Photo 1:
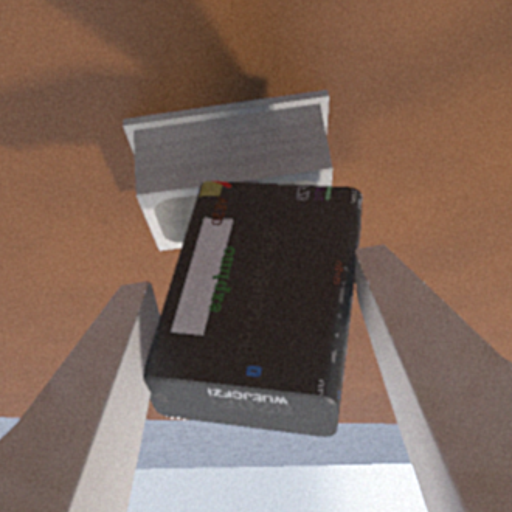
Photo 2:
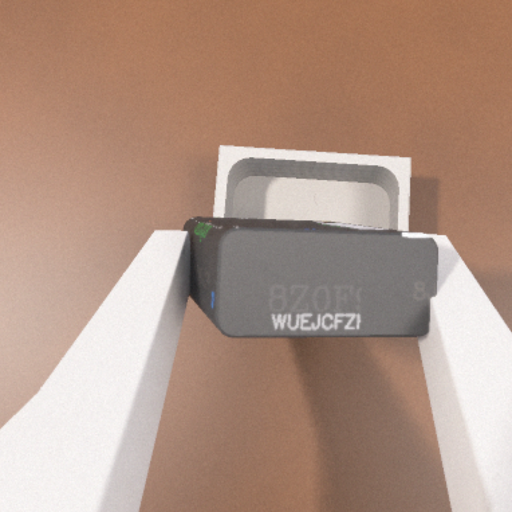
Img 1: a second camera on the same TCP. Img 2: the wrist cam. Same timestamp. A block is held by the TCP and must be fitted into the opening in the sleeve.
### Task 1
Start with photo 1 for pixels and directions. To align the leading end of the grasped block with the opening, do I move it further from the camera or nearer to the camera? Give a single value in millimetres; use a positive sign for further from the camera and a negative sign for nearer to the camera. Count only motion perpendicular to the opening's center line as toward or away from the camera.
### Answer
+14

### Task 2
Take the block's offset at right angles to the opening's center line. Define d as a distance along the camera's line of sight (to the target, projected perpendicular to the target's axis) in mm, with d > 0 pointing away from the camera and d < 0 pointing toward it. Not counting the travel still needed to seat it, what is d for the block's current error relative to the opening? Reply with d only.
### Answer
-14

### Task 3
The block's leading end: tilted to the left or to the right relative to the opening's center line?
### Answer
right
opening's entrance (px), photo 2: (311,205)
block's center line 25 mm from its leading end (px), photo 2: (291,267)
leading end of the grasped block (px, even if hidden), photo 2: (263,256)

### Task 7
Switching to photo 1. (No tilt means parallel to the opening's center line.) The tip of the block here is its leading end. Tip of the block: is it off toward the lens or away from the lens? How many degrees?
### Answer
Away from the lens, 12°

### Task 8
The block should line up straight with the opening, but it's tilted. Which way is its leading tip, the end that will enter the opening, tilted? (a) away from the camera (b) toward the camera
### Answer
a
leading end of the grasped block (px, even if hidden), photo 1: (281,209)
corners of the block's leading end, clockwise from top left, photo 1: (200,180), (361,187), (358,237), (211,228)
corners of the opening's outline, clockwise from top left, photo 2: (229,155), (400,167), (396,257), (221,245)
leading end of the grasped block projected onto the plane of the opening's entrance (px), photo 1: (276,175)
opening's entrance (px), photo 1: (238,213)
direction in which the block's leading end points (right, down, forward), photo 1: [0.19, -0.83, 0.52]
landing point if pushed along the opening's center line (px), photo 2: (265,262)
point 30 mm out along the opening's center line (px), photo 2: (314,175)

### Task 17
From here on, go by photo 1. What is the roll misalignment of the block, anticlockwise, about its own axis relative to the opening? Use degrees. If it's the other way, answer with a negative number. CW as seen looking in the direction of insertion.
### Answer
+3

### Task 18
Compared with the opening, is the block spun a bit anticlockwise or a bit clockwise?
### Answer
anticlockwise
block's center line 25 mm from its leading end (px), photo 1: (262,297)
